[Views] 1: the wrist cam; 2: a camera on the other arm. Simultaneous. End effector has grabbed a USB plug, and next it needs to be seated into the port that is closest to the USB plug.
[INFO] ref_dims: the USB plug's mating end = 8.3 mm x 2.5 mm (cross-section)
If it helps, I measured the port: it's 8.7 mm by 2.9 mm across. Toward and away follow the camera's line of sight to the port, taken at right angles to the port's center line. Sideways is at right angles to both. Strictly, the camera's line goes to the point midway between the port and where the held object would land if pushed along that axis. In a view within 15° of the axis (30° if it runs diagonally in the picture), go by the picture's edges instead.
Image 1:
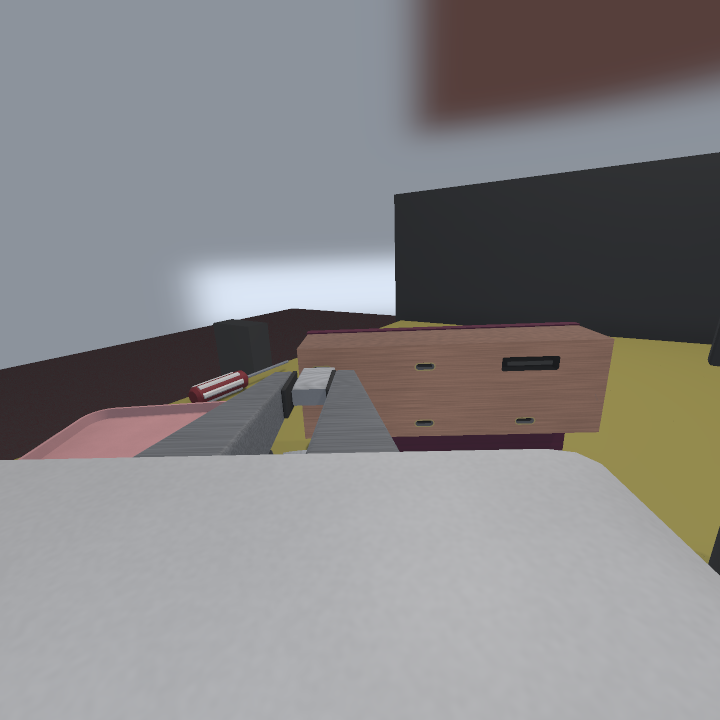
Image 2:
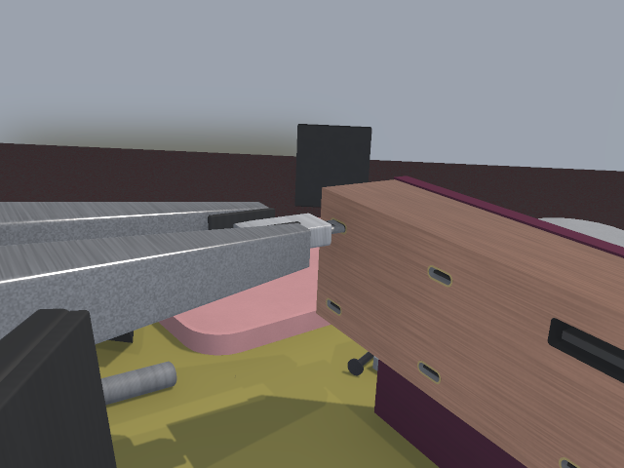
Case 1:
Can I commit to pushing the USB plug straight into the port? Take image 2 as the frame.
Yes. It's lined up and straight, so guide it straight in.

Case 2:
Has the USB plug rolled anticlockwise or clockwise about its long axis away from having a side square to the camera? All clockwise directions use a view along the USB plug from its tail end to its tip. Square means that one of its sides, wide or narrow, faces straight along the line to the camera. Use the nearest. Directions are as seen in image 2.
Clockwise
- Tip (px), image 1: [321, 369]
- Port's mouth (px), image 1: [321, 369]
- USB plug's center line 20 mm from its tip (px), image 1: [315, 384]
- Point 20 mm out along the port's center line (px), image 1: [315, 384]
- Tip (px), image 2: [338, 226]
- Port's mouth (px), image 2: [338, 225]
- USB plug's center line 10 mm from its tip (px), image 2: [312, 229]
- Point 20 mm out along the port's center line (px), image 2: [285, 233]
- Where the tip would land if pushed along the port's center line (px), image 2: [338, 225]
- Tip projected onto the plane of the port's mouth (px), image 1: [321, 369]
